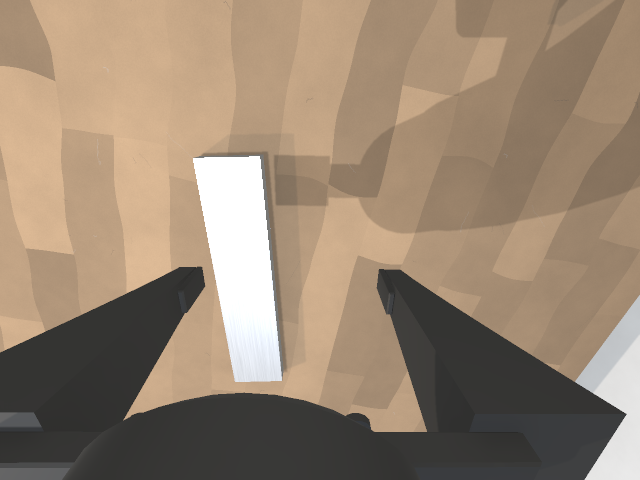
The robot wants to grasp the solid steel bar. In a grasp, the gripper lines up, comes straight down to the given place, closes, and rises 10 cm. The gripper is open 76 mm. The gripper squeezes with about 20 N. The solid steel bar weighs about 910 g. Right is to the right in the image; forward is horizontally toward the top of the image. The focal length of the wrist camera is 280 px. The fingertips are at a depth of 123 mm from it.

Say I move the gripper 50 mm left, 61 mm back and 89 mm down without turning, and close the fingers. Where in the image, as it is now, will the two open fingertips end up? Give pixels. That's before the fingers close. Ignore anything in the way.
(195, 287) and (288, 288)

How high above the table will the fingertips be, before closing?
12 mm

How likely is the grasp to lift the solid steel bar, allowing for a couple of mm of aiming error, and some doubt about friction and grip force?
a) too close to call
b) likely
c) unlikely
a

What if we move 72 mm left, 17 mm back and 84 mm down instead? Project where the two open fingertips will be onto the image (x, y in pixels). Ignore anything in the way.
(152, 239) and (255, 240)

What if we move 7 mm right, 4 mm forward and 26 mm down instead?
(234, 243) and (380, 245)

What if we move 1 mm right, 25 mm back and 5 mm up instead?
(210, 329) and (376, 330)

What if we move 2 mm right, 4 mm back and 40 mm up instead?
(166, 353) and (409, 355)

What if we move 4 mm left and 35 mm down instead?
(220, 244) and (358, 246)

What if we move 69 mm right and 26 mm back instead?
(358, 322) and (515, 324)

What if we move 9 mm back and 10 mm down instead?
(215, 282) and (371, 284)

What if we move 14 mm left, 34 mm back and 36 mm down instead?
(212, 295) and (338, 297)
